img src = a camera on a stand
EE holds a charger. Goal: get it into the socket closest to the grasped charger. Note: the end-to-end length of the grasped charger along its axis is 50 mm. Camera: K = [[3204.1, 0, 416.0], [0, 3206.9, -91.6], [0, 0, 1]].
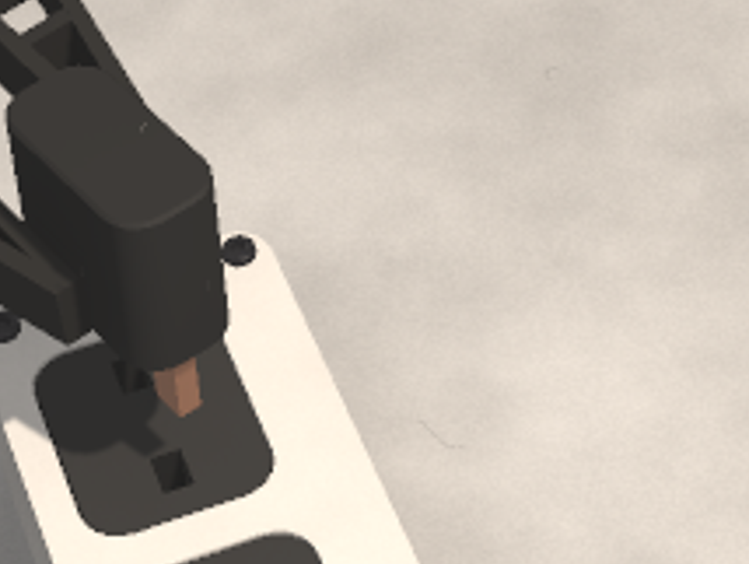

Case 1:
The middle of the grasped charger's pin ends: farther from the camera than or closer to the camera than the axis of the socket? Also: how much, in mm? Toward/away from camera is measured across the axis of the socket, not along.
1 mm closer

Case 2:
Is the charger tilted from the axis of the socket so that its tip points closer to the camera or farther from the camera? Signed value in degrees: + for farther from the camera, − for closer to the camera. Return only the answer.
-1

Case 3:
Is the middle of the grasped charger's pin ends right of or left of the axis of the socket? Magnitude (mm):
0 mm

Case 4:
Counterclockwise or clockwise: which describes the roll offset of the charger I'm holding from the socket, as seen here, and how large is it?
Counterclockwise, 18°.

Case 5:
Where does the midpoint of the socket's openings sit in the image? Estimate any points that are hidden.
[151, 421]

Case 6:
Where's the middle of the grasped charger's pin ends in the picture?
[139, 362]

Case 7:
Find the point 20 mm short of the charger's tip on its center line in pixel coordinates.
[126, 277]

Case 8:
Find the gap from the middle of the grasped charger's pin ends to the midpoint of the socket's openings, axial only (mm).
16

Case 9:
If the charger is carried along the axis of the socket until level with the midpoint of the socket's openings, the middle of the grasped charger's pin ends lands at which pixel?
[150, 426]

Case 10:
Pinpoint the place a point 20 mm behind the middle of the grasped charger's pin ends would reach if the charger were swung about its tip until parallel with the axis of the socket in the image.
[124, 279]
